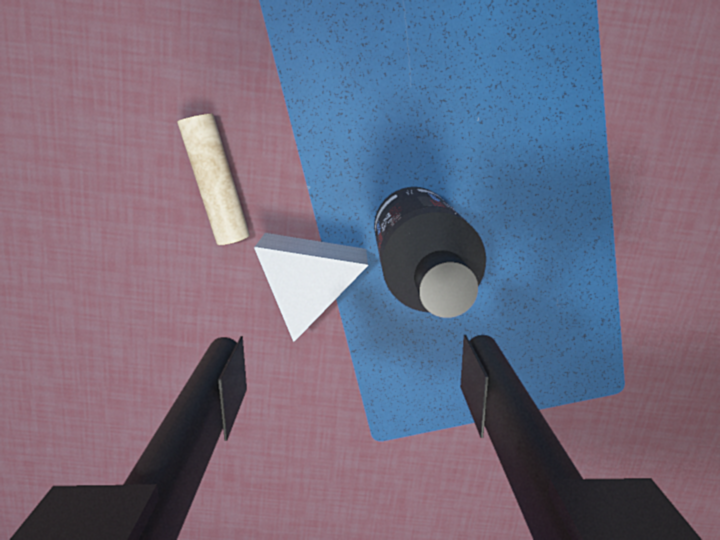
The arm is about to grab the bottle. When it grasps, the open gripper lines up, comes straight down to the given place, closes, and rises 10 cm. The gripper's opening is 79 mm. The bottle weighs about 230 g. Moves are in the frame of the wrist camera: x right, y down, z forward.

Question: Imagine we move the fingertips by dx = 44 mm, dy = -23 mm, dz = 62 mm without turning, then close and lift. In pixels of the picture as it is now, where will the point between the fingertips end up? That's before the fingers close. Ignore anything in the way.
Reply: (444, 292)

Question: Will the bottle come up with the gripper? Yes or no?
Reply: Yes
